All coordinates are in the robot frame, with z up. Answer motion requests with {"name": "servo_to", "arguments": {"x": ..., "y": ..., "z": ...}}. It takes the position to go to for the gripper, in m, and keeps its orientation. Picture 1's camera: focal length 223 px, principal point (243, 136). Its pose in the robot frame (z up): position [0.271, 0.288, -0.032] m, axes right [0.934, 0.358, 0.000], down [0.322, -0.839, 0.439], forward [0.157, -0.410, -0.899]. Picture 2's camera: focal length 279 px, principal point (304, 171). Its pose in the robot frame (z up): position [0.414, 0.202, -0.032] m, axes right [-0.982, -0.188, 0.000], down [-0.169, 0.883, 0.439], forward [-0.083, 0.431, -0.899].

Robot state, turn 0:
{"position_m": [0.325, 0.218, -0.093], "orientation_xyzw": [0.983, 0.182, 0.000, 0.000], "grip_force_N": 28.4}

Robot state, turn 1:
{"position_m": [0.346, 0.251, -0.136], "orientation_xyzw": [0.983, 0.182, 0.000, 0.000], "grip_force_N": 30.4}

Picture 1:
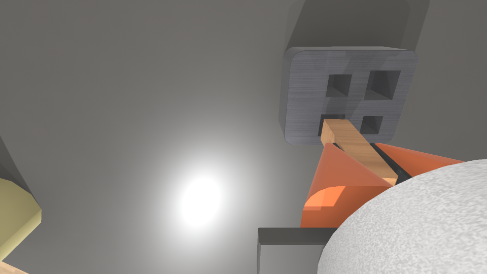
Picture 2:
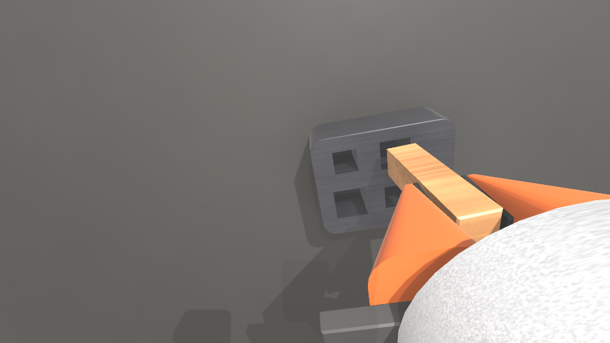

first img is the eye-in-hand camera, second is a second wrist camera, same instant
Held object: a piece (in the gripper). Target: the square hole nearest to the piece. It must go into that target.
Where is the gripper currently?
[0.346, 0.251, -0.136]

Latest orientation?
[0.983, 0.182, 0.000, 0.000]
